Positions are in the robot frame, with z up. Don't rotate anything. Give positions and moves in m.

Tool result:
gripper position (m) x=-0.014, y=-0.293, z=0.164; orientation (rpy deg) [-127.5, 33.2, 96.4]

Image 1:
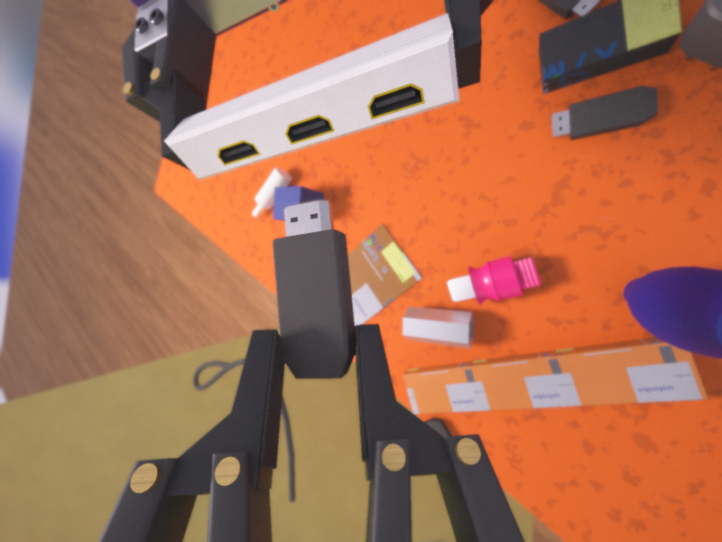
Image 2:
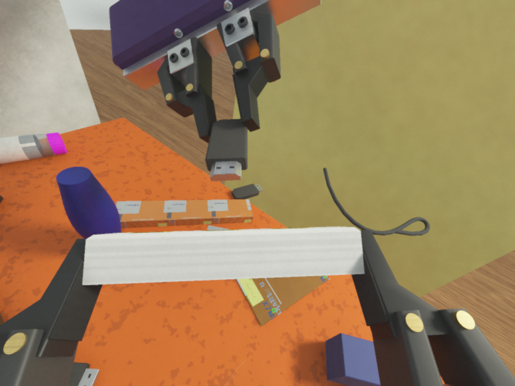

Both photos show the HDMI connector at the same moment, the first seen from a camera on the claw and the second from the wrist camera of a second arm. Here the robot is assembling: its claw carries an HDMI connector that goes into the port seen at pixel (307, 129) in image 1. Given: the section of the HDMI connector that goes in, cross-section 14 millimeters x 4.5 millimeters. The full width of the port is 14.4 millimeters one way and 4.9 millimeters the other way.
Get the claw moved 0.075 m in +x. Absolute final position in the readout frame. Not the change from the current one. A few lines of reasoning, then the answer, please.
Now at x=-0.014, y=-0.293, z=0.164
Move by x=0.075, y=0.000, z=0.000
x: -0.014 + 0.075 = 0.061
y: -0.293 + 0.000 = -0.293
z: 0.164 + 0.000 = 0.164
Answer: x=0.061, y=-0.293, z=0.164
